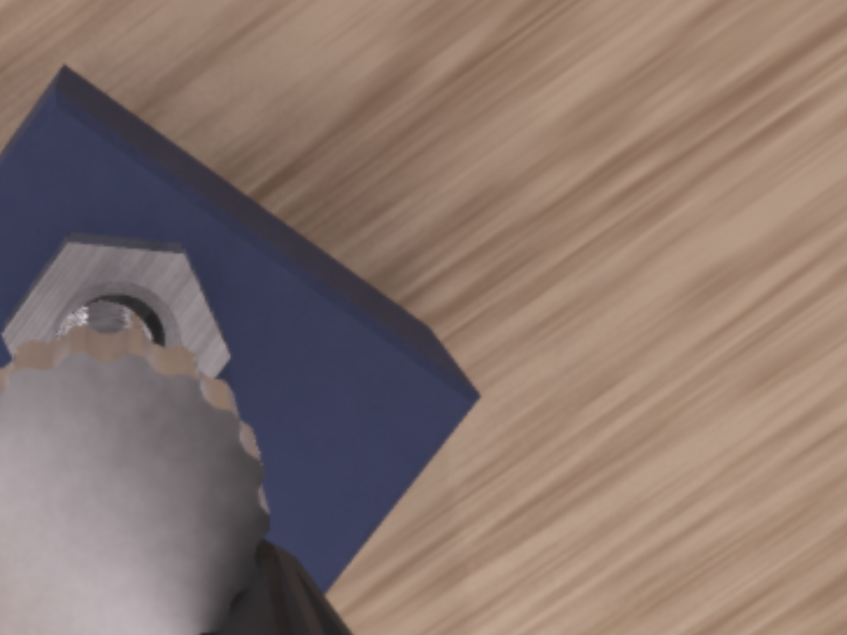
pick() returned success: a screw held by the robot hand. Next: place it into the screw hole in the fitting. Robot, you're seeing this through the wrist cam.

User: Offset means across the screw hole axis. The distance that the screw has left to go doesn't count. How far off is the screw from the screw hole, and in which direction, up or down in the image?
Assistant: 2.4 mm up
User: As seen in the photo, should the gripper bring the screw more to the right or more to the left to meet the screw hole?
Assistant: It should bring it more to the right.
